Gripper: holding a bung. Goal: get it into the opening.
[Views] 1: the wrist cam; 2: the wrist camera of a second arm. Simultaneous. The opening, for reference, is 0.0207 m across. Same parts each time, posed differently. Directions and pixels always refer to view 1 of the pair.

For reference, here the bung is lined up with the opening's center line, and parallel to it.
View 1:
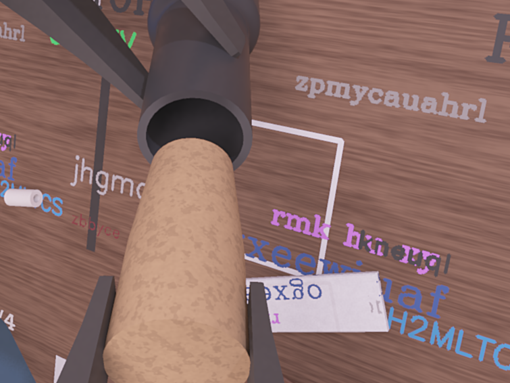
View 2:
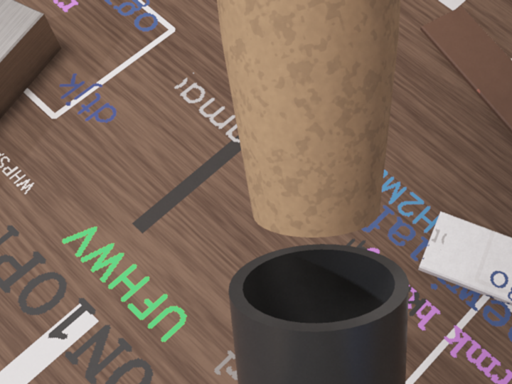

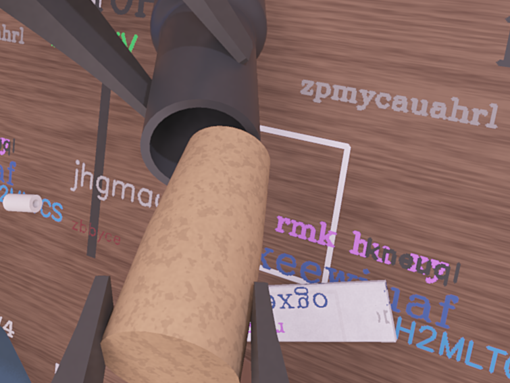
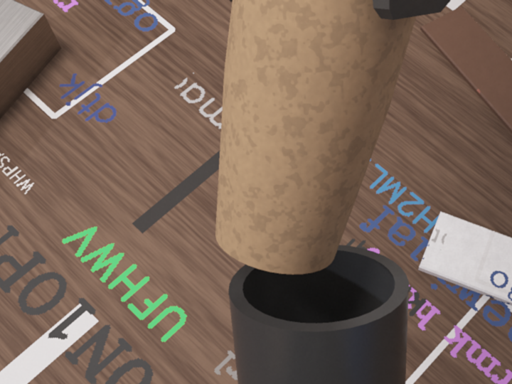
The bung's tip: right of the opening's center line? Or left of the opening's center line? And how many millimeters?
Right, 5.5 mm

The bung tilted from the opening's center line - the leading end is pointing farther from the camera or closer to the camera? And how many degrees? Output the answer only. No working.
Closer, 9°
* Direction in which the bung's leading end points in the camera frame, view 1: [0.23, -0.71, 0.67]

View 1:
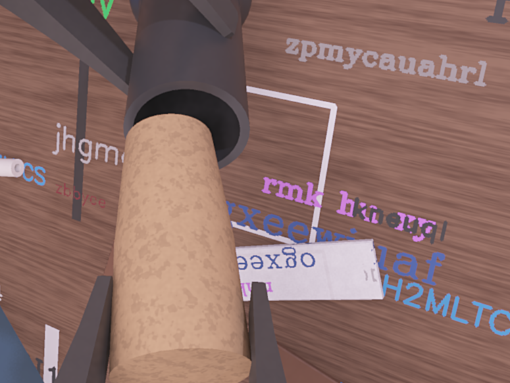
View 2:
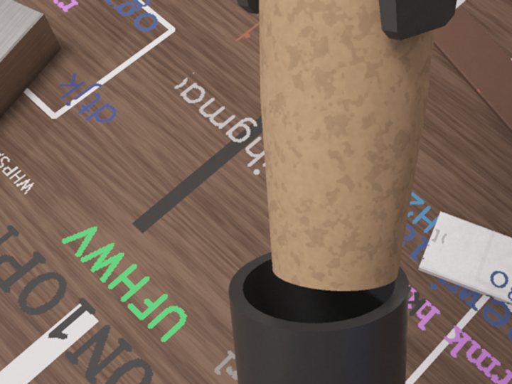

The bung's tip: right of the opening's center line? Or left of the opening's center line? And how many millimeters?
Left, 3.3 mm

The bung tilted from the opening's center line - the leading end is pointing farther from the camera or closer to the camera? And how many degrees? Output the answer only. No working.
Closer, 10°
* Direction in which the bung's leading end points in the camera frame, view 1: [-0.08, -0.80, 0.60]

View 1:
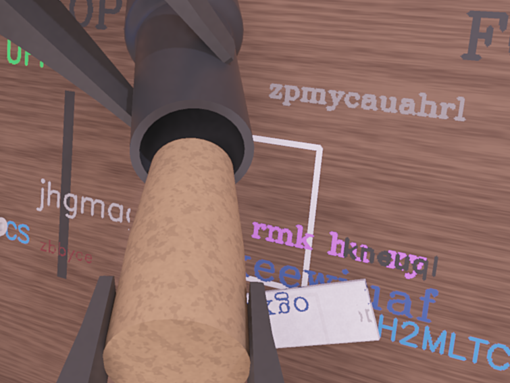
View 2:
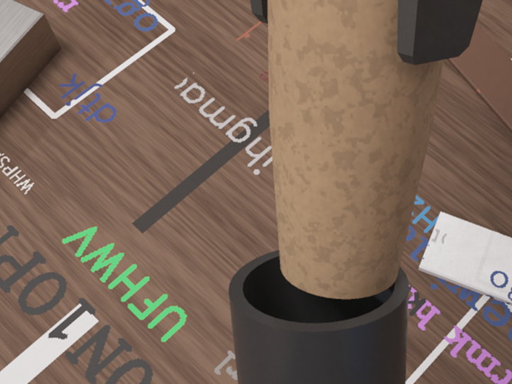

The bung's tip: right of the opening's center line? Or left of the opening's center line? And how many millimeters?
Left, 0.3 mm

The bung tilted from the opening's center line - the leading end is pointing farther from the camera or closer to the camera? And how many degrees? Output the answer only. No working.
Closer, 1°
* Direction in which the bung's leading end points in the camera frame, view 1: [0.04, -0.62, 0.79]

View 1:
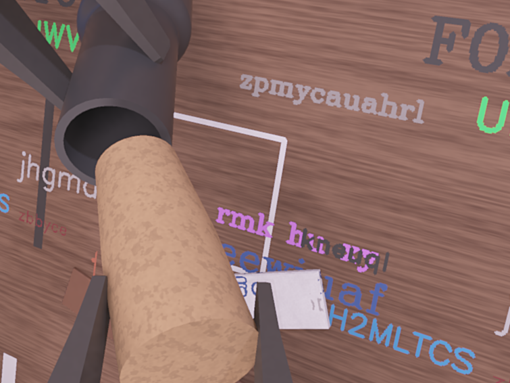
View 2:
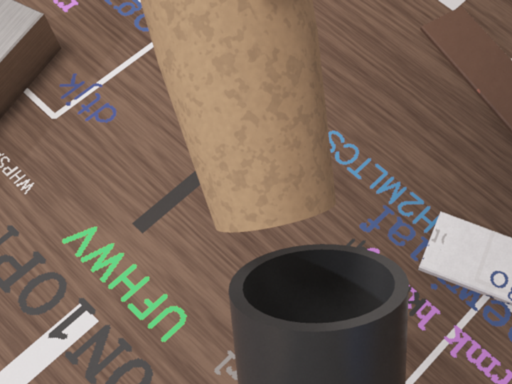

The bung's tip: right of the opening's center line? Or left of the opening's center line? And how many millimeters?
Right, 5.4 mm
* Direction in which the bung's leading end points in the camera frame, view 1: [-0.26, -0.63, 0.73]

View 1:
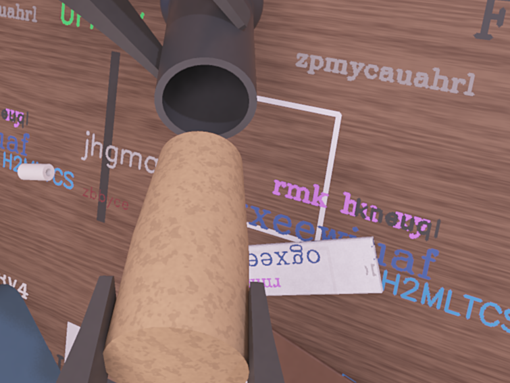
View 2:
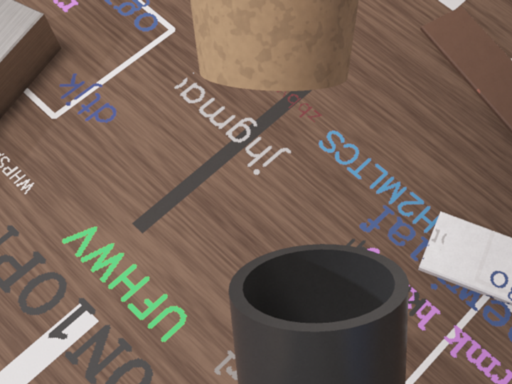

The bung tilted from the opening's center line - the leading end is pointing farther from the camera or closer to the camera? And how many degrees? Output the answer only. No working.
Closer, 3°
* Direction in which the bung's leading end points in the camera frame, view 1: [0.08, -0.67, 0.74]
